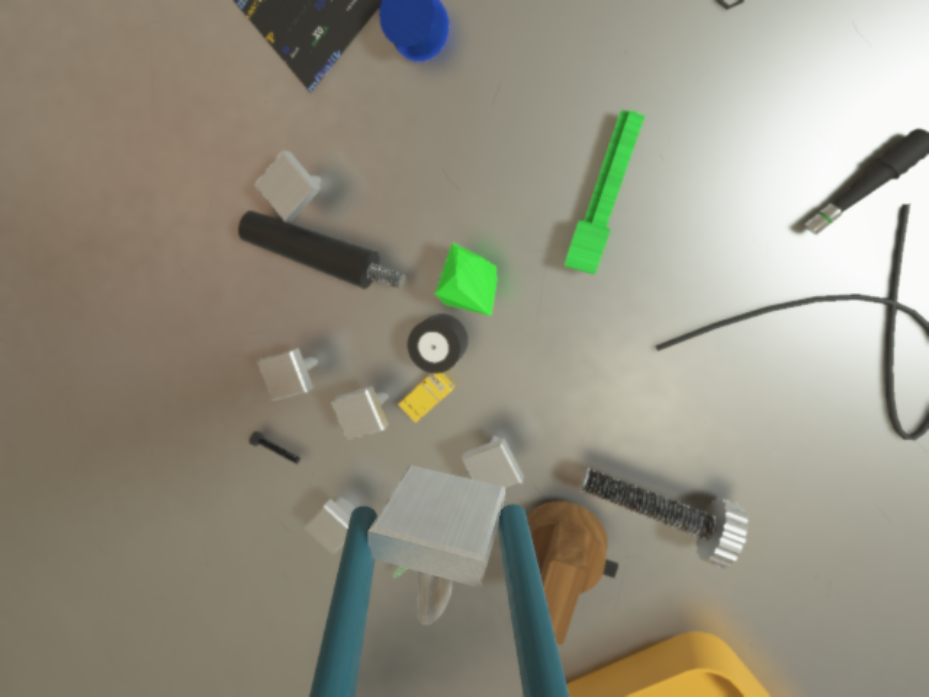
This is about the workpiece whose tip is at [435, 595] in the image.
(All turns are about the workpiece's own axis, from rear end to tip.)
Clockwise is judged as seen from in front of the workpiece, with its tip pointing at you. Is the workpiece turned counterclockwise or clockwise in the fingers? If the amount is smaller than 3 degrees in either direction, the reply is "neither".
Counterclockwise
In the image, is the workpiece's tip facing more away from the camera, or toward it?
Away
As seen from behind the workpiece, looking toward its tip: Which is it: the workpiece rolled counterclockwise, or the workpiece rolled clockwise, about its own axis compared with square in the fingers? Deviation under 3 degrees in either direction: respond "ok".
Clockwise
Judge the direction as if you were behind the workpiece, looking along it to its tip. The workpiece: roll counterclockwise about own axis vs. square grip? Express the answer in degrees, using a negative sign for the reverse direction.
-17
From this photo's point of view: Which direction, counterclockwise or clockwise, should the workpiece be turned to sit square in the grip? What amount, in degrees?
Counterclockwise, 17 degrees
